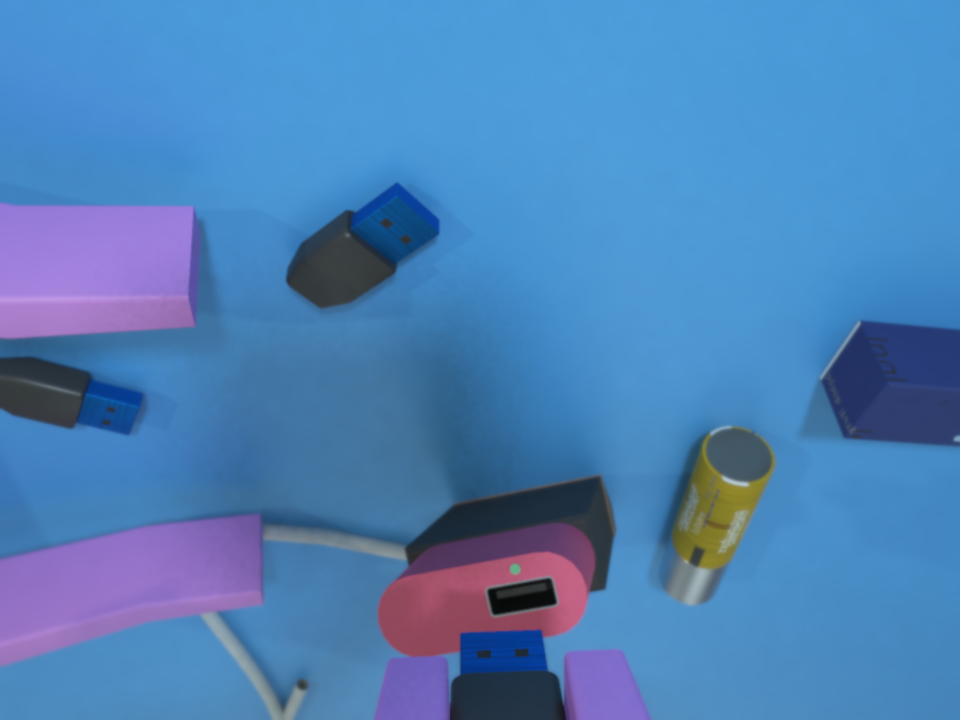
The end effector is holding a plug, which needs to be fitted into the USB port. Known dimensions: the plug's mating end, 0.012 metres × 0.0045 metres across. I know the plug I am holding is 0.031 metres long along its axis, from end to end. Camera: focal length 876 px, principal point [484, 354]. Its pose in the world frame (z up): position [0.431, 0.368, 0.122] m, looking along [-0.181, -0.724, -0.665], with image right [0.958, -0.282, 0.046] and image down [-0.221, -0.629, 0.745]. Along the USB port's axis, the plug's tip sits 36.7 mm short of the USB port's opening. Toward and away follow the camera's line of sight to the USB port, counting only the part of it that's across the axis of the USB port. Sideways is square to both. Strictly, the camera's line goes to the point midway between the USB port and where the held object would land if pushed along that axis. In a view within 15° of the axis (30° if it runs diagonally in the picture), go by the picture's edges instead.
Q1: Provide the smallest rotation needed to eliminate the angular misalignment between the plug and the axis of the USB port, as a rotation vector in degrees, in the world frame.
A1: [-17, -5, 6]

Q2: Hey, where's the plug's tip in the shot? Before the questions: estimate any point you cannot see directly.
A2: [501, 643]

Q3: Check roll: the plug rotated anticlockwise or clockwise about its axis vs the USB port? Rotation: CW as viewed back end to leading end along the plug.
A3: clockwise

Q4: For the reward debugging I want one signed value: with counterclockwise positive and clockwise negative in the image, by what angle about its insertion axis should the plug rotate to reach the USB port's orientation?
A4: 12.7°

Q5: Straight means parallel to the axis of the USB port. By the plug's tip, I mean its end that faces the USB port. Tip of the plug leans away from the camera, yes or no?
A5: No

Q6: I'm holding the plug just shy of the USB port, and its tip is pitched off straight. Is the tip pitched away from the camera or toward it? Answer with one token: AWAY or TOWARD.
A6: TOWARD

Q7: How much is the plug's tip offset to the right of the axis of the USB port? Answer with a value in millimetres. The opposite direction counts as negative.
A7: 0.3

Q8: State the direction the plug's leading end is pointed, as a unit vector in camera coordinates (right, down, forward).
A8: [-0.03, -0.27, 0.96]

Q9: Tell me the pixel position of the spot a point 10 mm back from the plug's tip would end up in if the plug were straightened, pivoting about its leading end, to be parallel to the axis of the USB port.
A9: [489, 668]

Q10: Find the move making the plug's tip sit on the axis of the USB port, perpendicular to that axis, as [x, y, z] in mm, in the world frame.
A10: [-3.0, -2.3, 2.6]

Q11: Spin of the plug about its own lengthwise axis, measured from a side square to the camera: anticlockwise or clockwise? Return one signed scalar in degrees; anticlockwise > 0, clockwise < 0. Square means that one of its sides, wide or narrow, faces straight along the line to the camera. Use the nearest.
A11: -2.7

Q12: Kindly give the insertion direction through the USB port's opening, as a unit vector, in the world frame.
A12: [0.00, -0.75, -0.66]

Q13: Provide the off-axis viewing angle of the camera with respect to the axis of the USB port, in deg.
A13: 18.5

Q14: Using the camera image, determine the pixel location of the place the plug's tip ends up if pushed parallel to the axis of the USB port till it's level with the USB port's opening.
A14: [533, 576]

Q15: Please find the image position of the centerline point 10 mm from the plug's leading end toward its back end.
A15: [504, 686]

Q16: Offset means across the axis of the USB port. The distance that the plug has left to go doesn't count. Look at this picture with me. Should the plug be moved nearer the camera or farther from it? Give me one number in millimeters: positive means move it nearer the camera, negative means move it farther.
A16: -4.6 mm

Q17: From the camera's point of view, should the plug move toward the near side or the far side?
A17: Toward the far side.

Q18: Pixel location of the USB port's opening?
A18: [521, 596]

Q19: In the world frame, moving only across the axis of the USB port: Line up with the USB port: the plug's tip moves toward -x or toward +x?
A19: -x
